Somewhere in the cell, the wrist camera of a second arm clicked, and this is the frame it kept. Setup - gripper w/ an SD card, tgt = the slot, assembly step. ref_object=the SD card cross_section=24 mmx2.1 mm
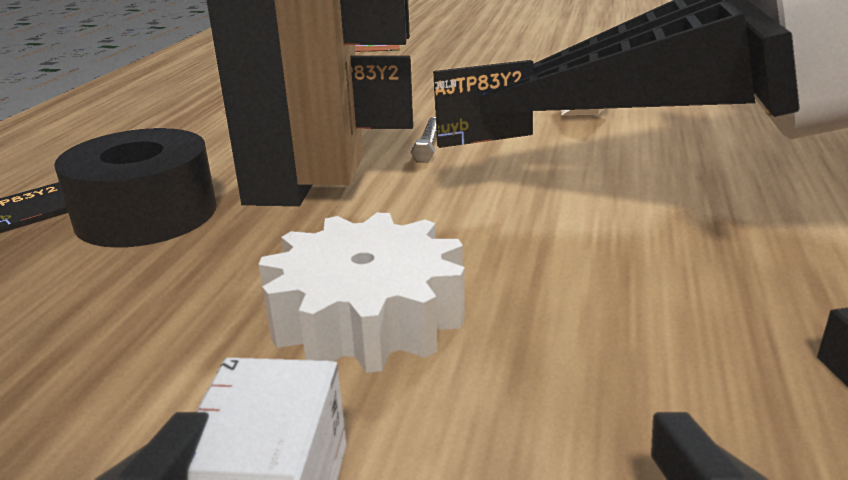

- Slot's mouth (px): (349, 100)
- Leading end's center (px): (435, 110)
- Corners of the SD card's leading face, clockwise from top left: (432, 70), (434, 72), (438, 148), (437, 146)
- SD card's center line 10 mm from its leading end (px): (466, 106)
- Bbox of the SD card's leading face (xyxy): [432, 70, 438, 148]
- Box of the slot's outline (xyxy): [345, 60, 353, 138]
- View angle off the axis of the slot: 78 degrees
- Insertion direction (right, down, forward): [-0.99, -0.02, 0.10]
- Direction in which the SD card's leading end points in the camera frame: [-0.96, 0.16, -0.21]
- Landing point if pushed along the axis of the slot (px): (346, 109)

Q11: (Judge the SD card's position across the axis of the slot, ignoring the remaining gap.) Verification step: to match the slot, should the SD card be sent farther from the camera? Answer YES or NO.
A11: YES

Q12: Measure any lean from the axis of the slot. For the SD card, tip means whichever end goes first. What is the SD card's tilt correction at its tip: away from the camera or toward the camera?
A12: The tip needs 19° away from the camera.

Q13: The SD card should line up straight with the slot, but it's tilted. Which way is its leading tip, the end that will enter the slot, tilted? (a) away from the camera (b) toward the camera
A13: b

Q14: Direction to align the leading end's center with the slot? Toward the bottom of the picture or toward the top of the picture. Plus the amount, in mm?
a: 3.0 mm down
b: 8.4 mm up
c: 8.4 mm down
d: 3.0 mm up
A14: d

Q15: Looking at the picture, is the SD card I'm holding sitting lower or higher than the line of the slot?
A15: lower

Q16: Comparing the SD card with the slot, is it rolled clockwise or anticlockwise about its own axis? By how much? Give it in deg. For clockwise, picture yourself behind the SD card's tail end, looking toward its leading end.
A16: Clockwise, 3 degrees

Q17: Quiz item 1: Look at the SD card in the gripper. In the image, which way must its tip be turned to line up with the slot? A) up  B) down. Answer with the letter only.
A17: A

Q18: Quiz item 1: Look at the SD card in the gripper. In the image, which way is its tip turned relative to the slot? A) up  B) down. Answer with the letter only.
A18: B
